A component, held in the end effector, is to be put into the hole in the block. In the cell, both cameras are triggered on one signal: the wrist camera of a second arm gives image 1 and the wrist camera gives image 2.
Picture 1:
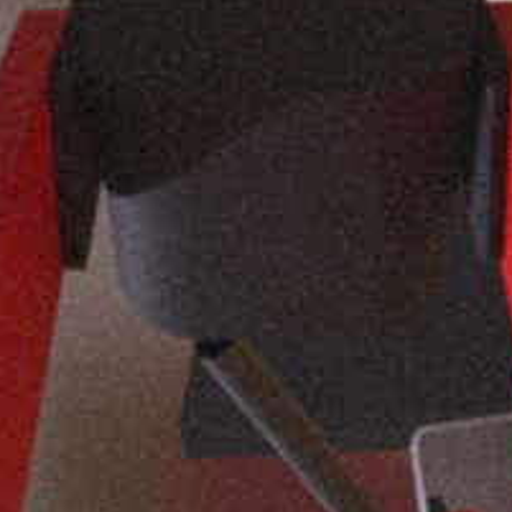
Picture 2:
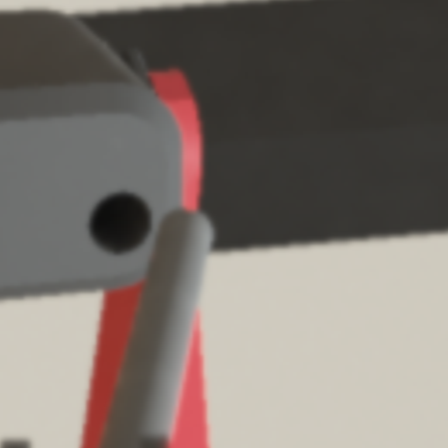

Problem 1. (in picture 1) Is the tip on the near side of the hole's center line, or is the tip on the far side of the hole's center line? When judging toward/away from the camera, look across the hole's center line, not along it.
Far side
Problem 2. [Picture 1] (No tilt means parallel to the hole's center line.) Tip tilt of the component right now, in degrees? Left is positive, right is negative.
+21°
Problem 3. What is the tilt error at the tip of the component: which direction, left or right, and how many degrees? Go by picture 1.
Left, 21°
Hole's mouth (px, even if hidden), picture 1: (202, 273)
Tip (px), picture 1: (214, 338)
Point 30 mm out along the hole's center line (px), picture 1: (216, 434)
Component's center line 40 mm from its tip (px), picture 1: (345, 499)
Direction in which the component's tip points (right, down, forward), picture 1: [-0.35, -0.66, -0.66]
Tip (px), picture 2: (184, 233)
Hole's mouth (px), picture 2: (120, 223)
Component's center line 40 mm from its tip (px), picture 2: (140, 423)
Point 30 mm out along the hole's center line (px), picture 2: (208, 333)
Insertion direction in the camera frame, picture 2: [-0.24, -0.37, 0.90]
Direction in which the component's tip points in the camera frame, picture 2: [0.11, -0.38, 0.92]
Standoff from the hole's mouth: 22.6 mm
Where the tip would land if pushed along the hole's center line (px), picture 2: (120, 159)
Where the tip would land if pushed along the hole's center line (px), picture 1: (204, 210)
